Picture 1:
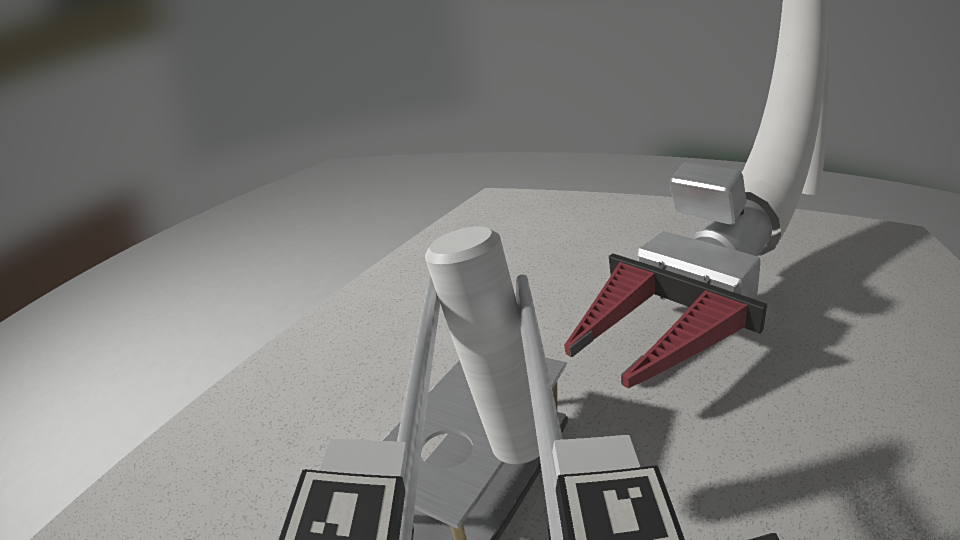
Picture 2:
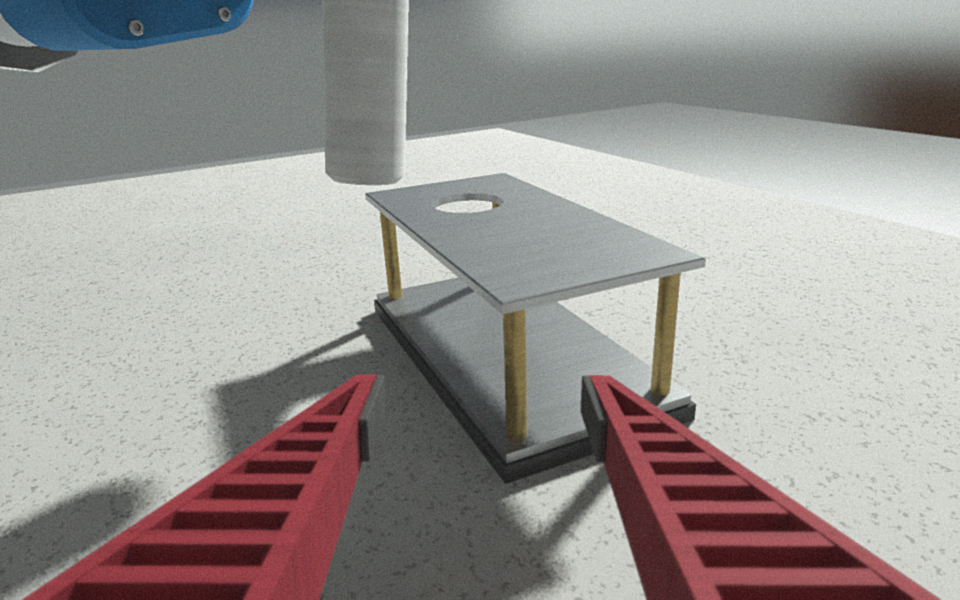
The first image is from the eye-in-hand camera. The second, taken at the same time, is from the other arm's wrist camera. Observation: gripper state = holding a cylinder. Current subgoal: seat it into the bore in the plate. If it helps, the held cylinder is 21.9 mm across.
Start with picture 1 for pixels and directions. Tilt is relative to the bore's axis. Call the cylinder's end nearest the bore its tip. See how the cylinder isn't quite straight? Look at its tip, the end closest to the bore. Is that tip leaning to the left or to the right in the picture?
Right
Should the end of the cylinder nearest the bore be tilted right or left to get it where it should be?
left
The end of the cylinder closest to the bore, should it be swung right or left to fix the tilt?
It should be swung left.
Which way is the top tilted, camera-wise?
Away from the camera.
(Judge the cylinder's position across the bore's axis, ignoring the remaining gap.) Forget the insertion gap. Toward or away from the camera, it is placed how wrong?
Too much toward the camera
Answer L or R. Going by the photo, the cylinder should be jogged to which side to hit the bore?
L
